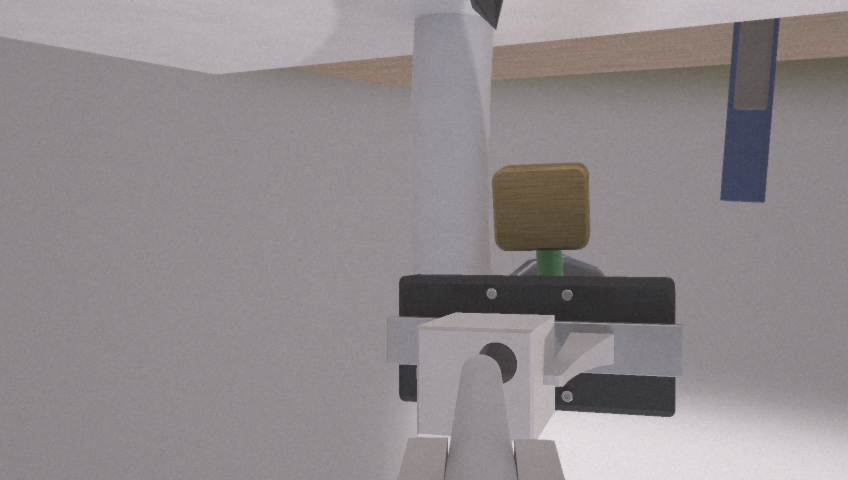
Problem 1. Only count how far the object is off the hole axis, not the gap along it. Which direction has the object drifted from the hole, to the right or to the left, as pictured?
It has drifted to the right.

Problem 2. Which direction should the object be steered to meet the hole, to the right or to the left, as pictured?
It should be steered to the left.

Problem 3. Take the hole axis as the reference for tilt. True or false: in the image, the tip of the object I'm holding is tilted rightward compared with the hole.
False

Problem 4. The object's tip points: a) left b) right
a

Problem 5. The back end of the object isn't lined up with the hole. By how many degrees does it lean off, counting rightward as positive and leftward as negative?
+12°

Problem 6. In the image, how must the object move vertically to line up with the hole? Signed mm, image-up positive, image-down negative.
-1.5 mm
